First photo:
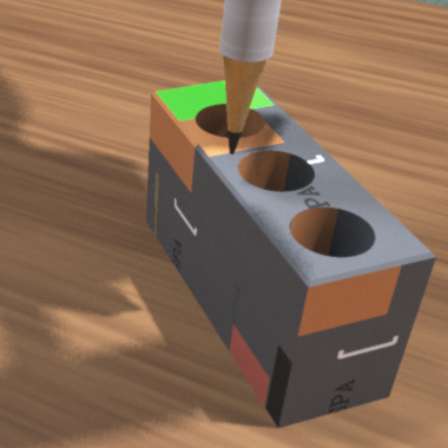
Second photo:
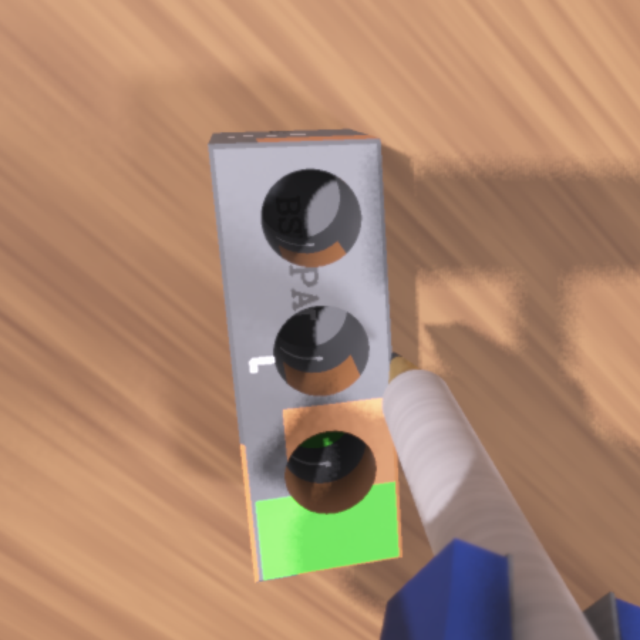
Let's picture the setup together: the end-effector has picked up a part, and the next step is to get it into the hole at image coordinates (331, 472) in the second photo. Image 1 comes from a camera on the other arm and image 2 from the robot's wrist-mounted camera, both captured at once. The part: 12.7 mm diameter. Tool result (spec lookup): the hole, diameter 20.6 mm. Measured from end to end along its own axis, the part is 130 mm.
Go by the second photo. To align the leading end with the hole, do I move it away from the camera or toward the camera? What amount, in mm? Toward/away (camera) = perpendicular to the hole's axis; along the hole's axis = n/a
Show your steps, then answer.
The second photo: leading end at [394, 354], hole at [331, 472]
The first photo: leading end at [231, 153], hole at [230, 120]
Let g be the gap along the axis, d the offset away from the second photo's camera, and s the offset to the right in the second photo
s ≈ 22.0 mm
In the second photo it looks -20.2 mm out along the axis: 0.43 g + 0.89 d - 0.12 s = -20.2
In the first photo it looks -8.2 mm out along the axis: 0.88 g + 0.34 d - 0.34 s = -8.2
Solving: g = 8.4 mm, d = -23.8 mm
Final answer: away, 23.8 mm

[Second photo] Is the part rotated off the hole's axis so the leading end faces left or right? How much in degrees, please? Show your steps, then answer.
Leading end at [394, 354]
50 mm back along its center line: [441, 454]
If it were straight, that would be at [451, 446]
The difference has a component of 12.1 px left
At about 6.39 px/mm, that's 12.1 / 6.39 = 1.9 mm
Its back end leans asin(1.9 / 50) = 2° that way, so its leading end points right
Final answer: right, 2°

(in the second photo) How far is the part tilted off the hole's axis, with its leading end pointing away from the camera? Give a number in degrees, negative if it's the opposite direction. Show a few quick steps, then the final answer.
If it were straight, the part would be seen about 20° from end-on
It's seen about 20° from end-on
Its back end leans 20 - 20 = 0°
Final answer: 0

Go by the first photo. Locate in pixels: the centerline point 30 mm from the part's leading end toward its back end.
[247, 41]

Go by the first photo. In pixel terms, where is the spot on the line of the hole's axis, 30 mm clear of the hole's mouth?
[240, 22]

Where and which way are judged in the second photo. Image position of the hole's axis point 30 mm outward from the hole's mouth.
[348, 538]

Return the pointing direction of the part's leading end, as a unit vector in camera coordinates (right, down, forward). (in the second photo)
[-0.26, -0.28, 0.92]

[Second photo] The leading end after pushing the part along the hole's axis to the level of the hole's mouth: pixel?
[387, 343]

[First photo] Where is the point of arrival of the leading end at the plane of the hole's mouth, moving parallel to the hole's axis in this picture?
[228, 180]

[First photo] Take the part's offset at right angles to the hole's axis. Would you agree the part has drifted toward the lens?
Yes

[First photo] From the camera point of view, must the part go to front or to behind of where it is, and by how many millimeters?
To behind, 32.3 mm
